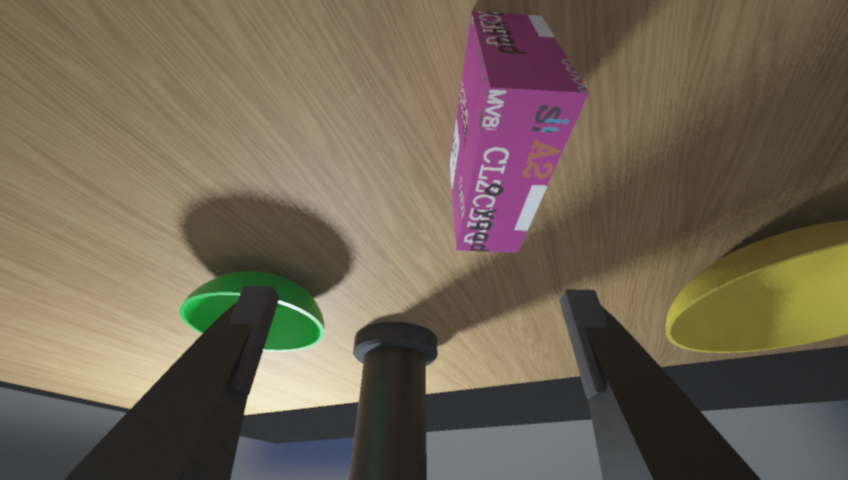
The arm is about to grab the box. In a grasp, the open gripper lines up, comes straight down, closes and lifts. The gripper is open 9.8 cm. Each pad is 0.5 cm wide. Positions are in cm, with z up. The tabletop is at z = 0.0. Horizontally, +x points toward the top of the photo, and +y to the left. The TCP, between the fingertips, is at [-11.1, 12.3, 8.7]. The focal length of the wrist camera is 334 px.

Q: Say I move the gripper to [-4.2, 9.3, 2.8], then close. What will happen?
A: The fingers miss it, and close on air.

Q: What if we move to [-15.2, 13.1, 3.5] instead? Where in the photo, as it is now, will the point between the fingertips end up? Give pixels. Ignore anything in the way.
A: [407, 246]

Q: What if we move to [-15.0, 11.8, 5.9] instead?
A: [432, 283]
